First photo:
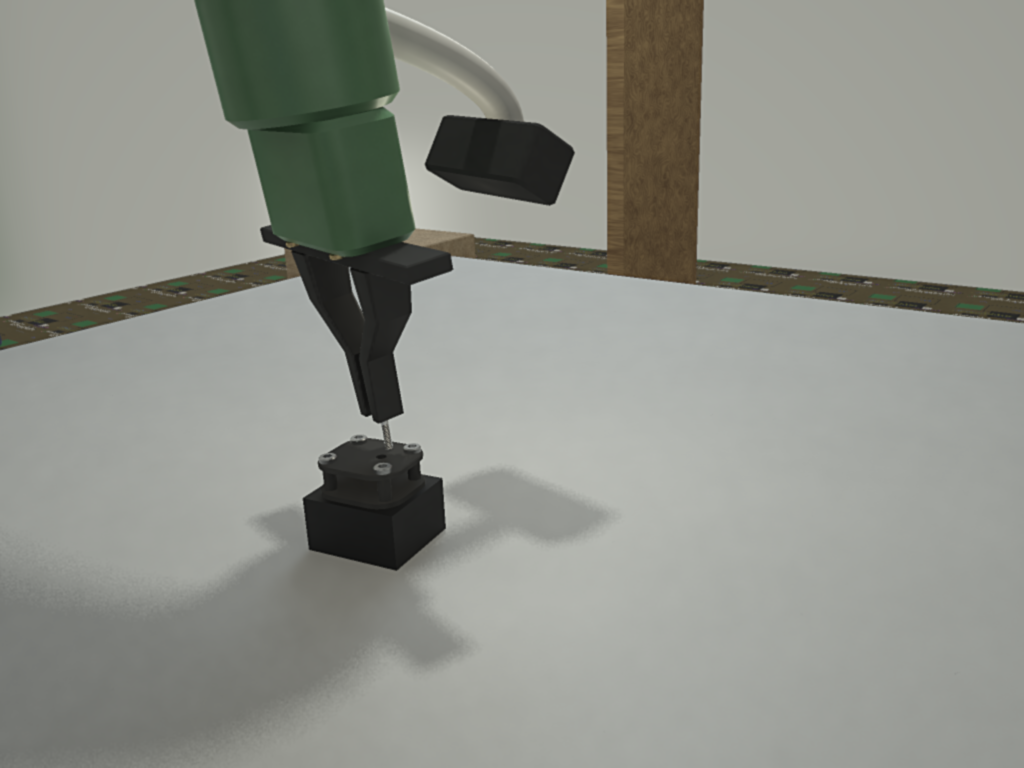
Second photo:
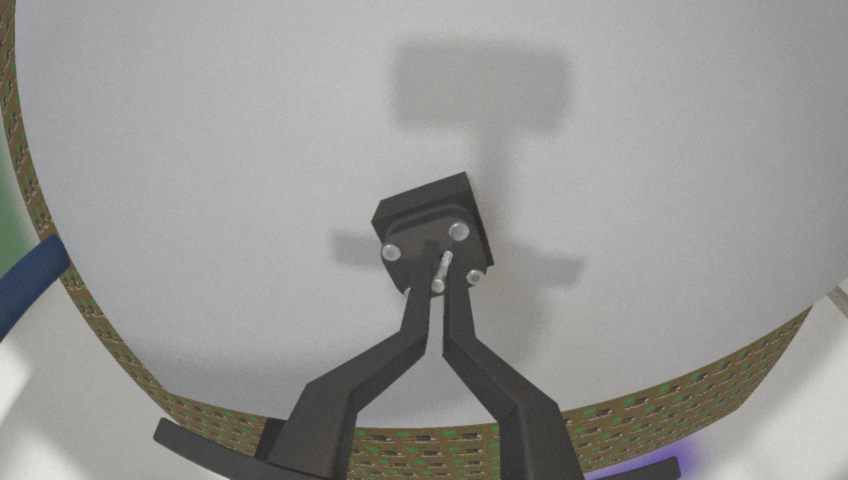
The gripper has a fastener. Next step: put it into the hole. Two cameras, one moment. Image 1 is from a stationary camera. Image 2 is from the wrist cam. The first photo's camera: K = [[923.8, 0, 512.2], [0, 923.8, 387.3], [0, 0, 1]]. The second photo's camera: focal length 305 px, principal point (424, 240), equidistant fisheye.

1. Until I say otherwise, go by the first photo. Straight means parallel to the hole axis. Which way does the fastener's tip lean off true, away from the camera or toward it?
Toward
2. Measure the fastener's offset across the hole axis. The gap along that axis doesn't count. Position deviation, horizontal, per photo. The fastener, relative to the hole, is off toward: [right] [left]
Right
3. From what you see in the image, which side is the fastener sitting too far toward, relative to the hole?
The right
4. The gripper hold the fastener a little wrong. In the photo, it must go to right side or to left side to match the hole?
Left side
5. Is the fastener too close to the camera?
No.
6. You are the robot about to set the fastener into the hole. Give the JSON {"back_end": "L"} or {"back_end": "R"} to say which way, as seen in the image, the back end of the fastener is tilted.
{"back_end": "L"}
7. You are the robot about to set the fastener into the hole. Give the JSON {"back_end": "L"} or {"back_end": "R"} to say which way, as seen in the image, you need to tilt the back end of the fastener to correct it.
{"back_end": "R"}
